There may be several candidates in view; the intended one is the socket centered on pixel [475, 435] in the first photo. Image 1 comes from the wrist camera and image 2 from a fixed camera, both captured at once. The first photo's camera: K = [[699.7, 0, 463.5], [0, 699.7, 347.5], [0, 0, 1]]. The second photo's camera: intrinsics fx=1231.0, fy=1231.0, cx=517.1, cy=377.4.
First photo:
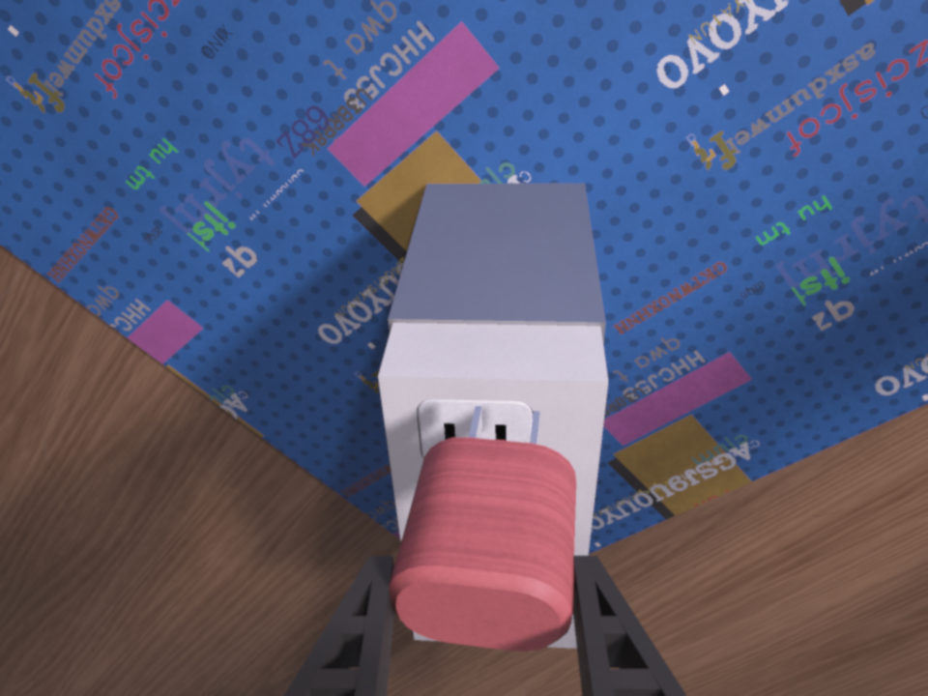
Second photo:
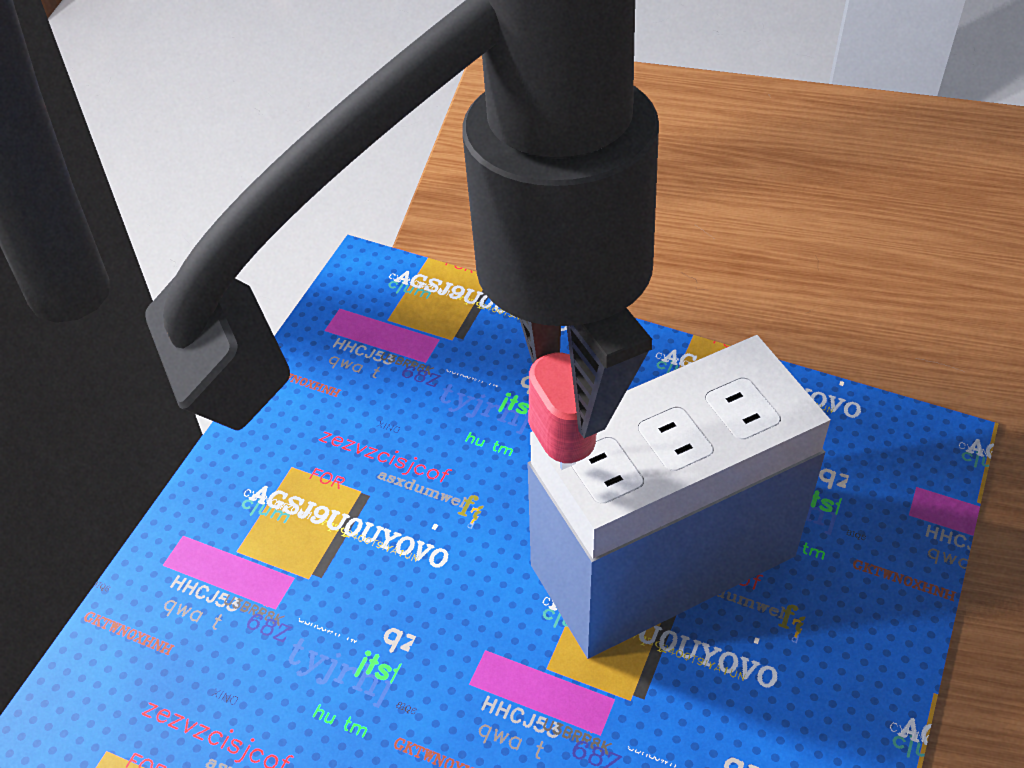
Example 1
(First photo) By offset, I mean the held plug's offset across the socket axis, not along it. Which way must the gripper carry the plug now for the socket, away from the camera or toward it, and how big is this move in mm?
Away from the camera, 17.0 mm.

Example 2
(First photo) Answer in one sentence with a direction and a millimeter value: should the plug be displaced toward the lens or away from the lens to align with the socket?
It should be displaced 17.0 mm away from the lens.

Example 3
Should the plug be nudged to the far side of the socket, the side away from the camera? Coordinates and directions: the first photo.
Yes

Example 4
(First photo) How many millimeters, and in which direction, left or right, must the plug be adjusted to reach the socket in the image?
7.2 mm, left

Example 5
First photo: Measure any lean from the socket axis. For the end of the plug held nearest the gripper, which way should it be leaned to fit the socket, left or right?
right

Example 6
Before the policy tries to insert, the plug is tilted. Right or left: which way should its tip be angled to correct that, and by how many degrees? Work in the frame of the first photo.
Left, 4 degrees

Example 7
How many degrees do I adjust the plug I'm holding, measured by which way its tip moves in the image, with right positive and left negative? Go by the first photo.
-4°
